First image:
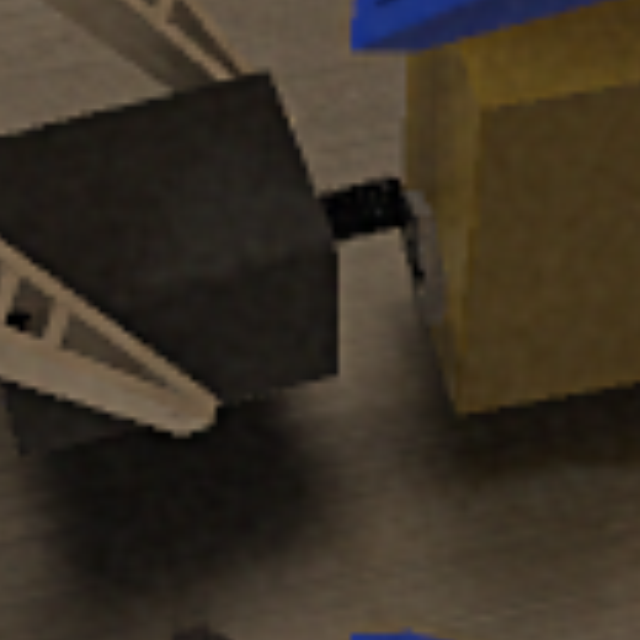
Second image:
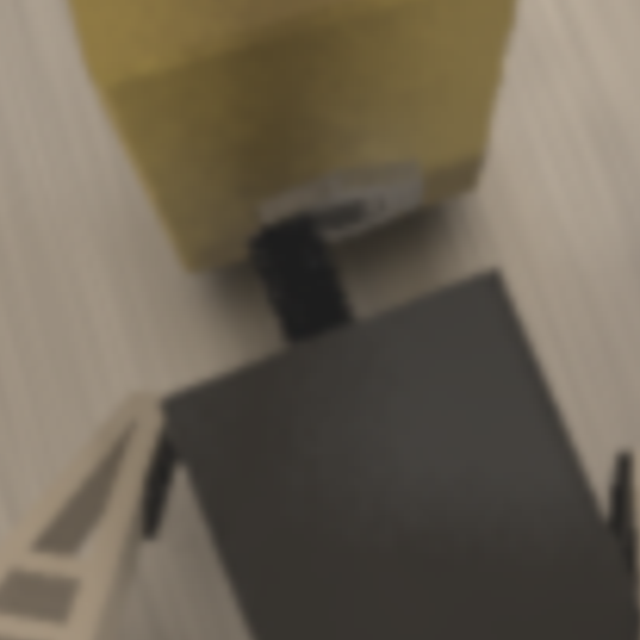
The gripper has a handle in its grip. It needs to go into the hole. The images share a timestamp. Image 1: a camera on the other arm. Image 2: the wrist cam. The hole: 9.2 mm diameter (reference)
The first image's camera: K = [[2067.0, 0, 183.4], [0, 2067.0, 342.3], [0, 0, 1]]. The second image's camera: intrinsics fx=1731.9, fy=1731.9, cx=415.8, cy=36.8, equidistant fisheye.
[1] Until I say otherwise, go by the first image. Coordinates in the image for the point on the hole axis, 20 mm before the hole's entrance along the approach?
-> (275, 283)
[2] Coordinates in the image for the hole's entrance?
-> (415, 258)
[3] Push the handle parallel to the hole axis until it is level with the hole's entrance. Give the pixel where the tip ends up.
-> (404, 199)
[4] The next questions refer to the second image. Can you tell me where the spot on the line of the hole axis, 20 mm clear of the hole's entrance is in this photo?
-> (403, 401)
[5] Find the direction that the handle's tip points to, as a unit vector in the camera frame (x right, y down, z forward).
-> [-0.38, -0.87, 0.31]
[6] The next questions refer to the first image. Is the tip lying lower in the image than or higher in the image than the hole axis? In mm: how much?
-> 8.3 mm higher
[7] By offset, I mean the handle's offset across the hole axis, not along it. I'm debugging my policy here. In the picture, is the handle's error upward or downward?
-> Upward
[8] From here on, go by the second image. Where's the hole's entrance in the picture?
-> (345, 215)
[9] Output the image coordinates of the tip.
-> (280, 228)
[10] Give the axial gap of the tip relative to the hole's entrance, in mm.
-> 0.6
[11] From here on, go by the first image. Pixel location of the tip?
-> (400, 200)
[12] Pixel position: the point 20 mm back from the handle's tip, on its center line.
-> (263, 235)
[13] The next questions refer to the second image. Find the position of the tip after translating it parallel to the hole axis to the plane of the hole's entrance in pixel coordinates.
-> (278, 222)
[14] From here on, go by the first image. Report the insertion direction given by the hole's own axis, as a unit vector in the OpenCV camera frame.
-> [0.98, -0.18, 0.05]
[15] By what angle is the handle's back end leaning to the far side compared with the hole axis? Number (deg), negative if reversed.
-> -3
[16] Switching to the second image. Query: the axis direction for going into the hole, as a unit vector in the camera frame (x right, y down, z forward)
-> [-0.30, -0.90, 0.32]
